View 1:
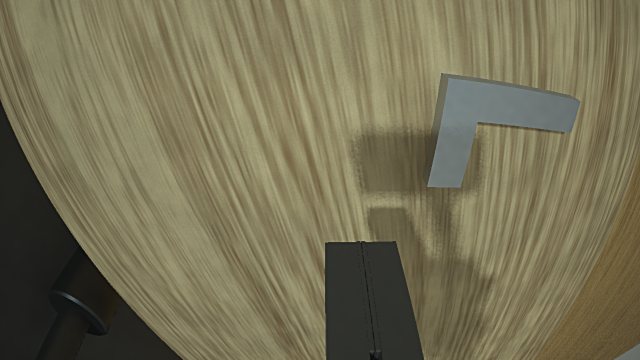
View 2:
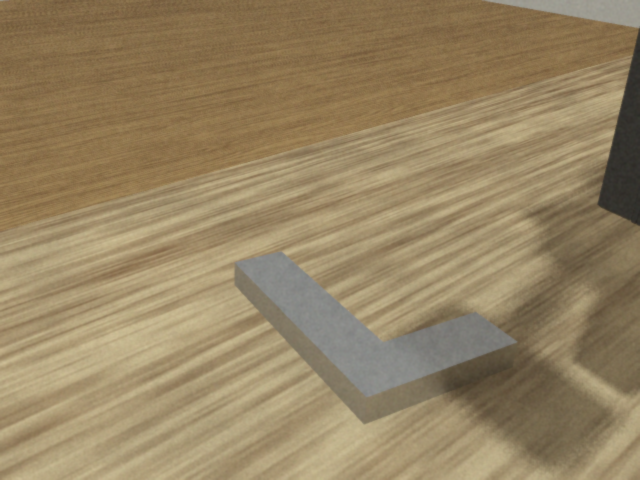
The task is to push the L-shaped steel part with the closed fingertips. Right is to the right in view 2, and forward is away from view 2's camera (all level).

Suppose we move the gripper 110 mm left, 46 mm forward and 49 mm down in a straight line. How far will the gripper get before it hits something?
All the way
